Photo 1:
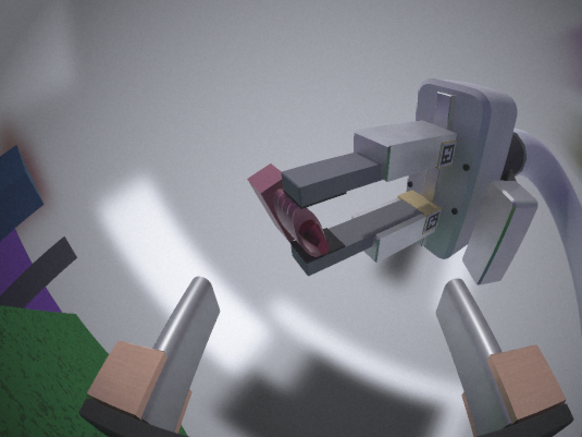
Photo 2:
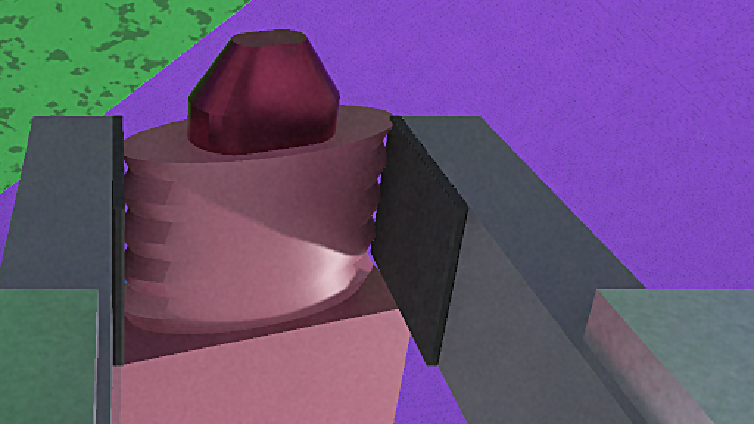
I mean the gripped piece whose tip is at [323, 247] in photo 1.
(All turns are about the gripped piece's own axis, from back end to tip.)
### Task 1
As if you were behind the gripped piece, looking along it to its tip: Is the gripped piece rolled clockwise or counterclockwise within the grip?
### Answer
Clockwise

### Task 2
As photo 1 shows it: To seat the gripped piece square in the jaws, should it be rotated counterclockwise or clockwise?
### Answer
Clockwise

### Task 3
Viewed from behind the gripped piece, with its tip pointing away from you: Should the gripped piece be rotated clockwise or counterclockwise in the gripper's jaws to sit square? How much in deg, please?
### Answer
Counterclockwise, 18°

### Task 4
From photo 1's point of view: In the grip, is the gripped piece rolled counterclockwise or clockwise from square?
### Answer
Counterclockwise
